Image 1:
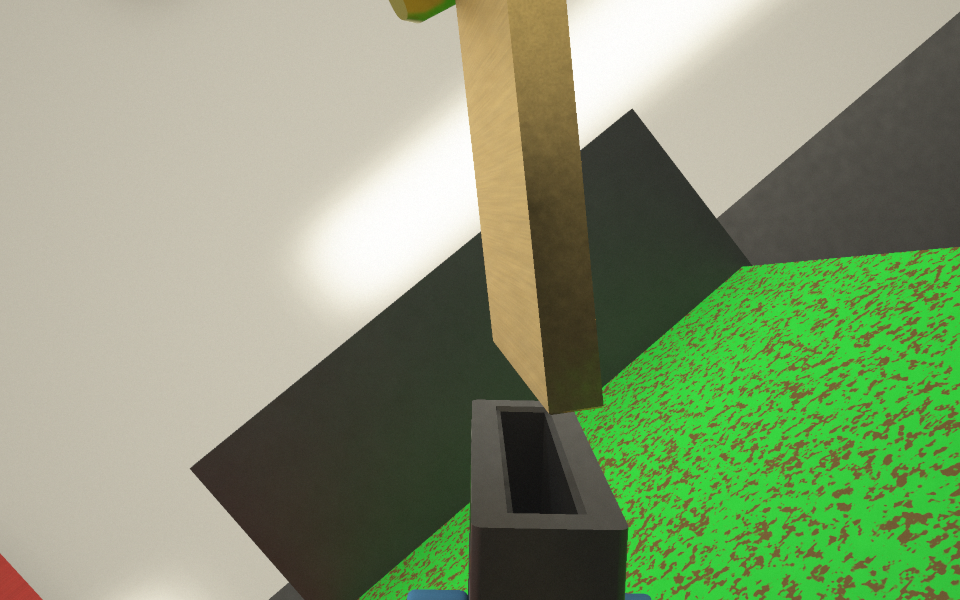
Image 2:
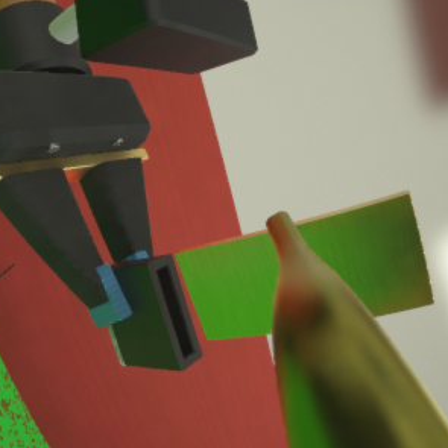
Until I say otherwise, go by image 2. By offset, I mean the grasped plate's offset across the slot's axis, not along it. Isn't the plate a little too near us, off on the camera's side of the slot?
Yes
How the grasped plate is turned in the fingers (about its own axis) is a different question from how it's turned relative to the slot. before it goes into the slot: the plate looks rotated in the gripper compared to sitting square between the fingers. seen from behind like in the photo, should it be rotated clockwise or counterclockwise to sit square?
counterclockwise
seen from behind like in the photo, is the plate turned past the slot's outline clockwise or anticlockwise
anticlockwise
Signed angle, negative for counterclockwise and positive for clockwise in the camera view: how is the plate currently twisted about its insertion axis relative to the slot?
-6.3°
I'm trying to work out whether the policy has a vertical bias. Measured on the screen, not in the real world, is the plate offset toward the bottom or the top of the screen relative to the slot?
Top
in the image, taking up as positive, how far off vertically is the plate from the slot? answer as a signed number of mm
+5.9 mm
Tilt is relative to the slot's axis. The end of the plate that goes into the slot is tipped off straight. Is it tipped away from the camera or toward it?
toward
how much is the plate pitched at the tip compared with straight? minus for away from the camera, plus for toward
+7.1°
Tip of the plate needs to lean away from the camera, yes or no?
Yes
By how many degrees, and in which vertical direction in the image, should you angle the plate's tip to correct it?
3.0° up
